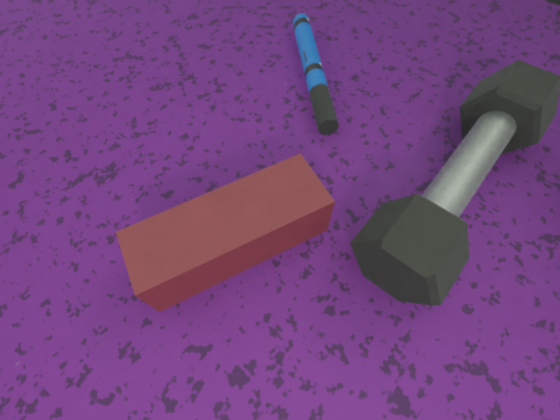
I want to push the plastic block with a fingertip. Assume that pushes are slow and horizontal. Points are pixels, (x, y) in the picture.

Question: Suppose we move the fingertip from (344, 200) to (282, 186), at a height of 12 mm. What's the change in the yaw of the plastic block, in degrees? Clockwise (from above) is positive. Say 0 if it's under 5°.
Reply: -22
